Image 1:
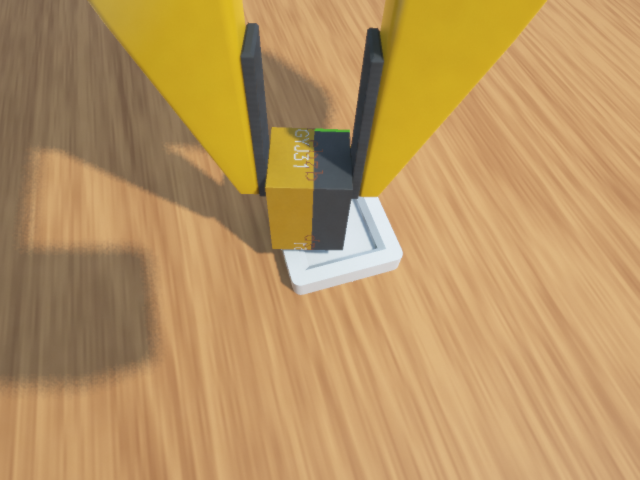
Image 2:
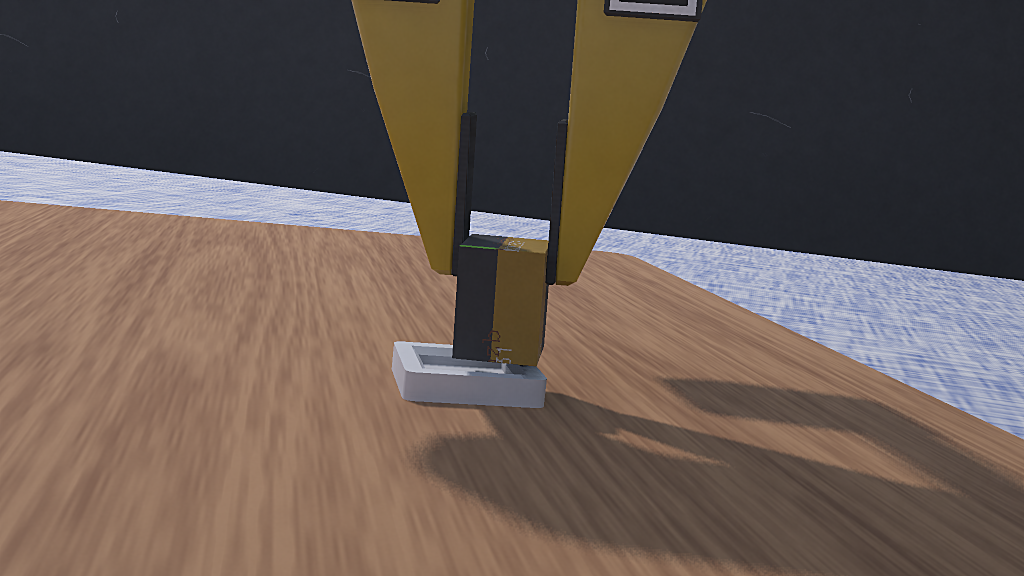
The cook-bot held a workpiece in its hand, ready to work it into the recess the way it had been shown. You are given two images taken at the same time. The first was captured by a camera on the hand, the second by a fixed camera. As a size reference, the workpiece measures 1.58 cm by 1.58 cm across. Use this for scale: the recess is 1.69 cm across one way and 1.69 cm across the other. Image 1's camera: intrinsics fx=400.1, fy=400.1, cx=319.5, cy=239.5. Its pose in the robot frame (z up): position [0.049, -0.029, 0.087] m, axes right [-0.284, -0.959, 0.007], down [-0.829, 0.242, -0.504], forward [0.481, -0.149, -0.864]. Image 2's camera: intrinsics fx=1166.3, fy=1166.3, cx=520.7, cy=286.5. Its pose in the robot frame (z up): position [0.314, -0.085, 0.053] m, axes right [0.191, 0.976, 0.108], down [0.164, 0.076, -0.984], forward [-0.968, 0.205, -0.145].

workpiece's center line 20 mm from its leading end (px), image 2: (506, 249)
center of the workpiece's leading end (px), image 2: (499, 352)
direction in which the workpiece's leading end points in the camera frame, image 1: [-0.04, 0.54, 0.84]
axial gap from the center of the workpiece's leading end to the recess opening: 2.1 mm
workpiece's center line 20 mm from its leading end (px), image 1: (309, 161)
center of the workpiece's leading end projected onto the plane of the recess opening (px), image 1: (308, 226)
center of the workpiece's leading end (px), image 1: (308, 221)
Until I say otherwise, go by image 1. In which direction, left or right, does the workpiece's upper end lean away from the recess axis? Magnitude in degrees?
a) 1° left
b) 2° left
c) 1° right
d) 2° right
d
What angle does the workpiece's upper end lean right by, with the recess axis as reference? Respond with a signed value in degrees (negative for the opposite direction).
+2
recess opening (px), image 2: (467, 359)
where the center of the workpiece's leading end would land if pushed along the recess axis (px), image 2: (498, 363)
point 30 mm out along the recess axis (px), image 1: (339, 133)
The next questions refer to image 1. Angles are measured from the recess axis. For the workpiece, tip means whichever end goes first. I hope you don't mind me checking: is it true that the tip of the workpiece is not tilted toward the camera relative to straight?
No
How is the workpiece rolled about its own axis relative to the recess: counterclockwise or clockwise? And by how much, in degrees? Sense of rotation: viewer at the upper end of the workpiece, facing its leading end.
clockwise, 17°
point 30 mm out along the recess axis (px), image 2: (483, 204)
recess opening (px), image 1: (333, 224)
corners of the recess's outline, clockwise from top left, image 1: (290, 205), (354, 189), (378, 245), (309, 263)
